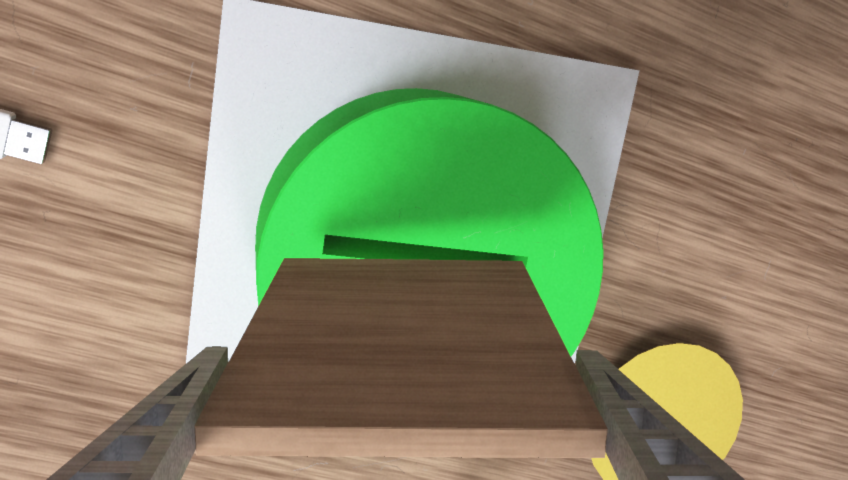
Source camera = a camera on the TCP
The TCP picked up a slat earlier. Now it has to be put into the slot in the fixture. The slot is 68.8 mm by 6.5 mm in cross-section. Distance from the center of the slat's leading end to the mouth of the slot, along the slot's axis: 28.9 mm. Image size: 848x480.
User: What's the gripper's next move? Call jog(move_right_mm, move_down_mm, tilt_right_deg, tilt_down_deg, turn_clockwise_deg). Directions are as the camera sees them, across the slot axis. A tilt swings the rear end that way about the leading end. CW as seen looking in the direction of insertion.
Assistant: jog(13.8, 5.1, 11, 0, 8)

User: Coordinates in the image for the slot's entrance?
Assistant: (428, 255)

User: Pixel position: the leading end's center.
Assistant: (403, 268)

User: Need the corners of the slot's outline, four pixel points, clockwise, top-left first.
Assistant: (324, 234), (528, 256), (524, 275), (322, 254)

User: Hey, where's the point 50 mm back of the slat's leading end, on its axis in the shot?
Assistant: (403, 335)

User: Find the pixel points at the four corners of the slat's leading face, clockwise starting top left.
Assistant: (284, 257), (522, 260), (521, 278), (284, 275)

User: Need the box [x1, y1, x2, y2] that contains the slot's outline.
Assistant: [322, 234, 528, 275]

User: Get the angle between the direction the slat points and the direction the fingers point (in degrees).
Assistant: 0°

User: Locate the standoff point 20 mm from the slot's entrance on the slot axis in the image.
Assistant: (442, 273)

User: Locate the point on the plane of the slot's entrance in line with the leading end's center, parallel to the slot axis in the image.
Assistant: (386, 242)
